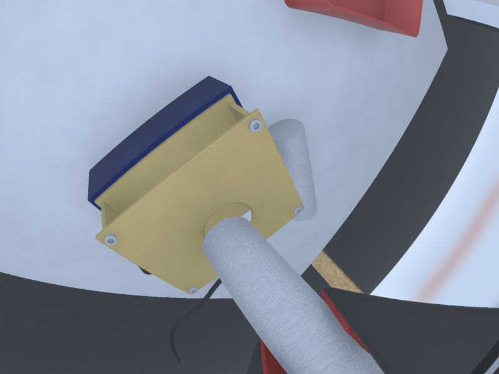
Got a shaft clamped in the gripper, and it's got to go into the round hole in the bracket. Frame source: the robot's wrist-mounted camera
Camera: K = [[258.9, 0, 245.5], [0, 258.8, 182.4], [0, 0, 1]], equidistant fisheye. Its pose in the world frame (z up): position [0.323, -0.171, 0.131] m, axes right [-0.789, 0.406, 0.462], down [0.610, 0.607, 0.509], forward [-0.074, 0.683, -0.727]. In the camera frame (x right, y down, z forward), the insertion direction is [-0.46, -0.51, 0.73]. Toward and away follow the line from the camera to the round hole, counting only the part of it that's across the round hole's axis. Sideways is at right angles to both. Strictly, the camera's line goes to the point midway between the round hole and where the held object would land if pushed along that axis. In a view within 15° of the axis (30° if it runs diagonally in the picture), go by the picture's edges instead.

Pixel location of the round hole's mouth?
x=229, y=226
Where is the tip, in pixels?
x=228, y=239
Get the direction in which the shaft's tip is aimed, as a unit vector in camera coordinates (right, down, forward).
[-0.51, -0.46, 0.73]
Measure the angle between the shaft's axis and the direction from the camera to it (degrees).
50.1
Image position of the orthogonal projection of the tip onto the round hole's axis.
x=236, y=236
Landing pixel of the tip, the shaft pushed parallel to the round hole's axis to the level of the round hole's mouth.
x=221, y=228
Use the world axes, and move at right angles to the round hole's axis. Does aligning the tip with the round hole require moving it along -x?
Yes
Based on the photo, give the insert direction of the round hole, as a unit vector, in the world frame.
[0.00, 0.00, -1.00]
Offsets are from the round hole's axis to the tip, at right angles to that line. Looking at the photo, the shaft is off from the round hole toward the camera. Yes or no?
Yes
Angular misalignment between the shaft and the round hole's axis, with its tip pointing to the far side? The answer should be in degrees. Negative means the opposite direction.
+0.9
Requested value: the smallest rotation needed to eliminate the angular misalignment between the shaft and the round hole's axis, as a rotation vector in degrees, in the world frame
[0, 4, 0]
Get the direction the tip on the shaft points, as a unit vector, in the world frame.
[0.06, 0.01, -1.00]
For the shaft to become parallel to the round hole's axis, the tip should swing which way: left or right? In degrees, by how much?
3.5° right
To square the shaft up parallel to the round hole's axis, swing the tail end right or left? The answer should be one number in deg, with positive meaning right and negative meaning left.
-3.5
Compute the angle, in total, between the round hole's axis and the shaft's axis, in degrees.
3.7
